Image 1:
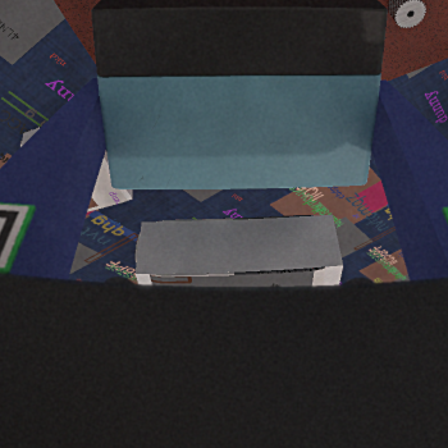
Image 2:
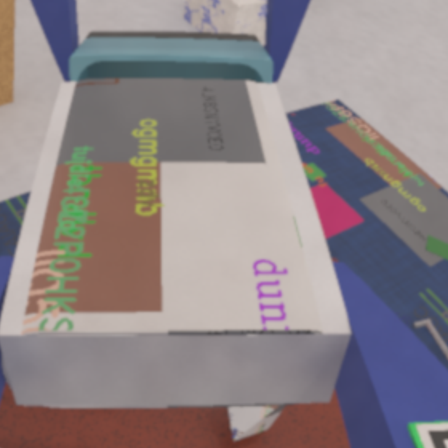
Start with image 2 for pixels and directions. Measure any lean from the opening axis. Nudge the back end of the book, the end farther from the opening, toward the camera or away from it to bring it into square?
Toward the camera
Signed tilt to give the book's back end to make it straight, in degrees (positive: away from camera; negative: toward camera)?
-11°
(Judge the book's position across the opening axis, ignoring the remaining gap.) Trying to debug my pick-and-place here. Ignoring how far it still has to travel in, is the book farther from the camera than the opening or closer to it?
Closer
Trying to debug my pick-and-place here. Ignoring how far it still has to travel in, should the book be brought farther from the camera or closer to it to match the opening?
Farther
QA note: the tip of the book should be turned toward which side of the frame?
Right
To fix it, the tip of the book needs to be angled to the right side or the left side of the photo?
It needs to be angled to the right side.
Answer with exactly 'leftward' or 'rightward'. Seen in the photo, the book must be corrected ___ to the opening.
rightward
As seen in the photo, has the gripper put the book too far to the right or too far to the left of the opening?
It has put it too far to the left.
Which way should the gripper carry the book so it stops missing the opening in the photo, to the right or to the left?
It should carry it to the right.
